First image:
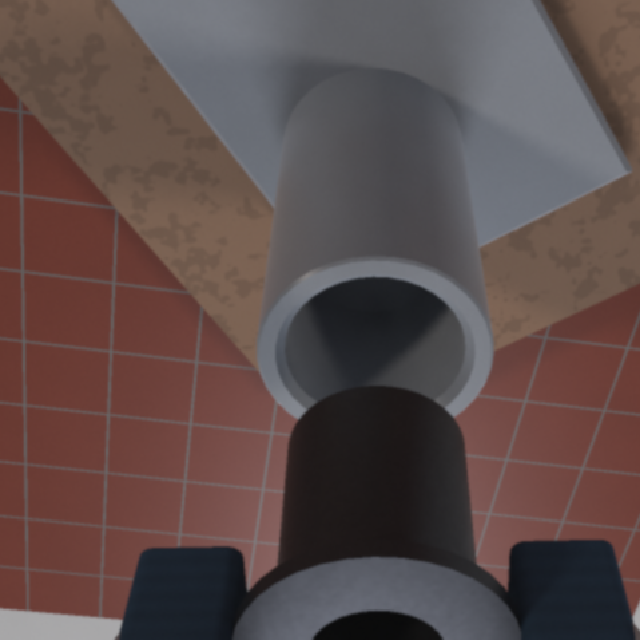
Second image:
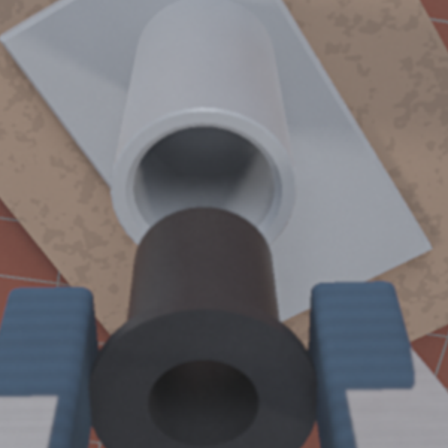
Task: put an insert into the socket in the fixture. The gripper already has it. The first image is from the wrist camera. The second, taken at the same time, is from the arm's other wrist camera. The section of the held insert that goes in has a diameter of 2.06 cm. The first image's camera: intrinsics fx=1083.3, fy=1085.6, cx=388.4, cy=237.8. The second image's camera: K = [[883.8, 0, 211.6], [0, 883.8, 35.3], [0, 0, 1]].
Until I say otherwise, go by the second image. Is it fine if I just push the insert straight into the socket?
Yes. It's lined up and straight, so slide it straight in.
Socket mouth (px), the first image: (375, 356)
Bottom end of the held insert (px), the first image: (376, 452)
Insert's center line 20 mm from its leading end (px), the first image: (377, 595)
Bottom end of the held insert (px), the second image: (203, 266)
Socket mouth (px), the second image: (203, 192)
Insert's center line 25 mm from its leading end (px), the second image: (203, 392)
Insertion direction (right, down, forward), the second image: [0.00, -0.37, 0.93]
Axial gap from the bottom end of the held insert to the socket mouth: 0.0187 m
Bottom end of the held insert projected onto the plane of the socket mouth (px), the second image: (203, 198)
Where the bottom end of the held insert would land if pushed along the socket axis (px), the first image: (375, 350)
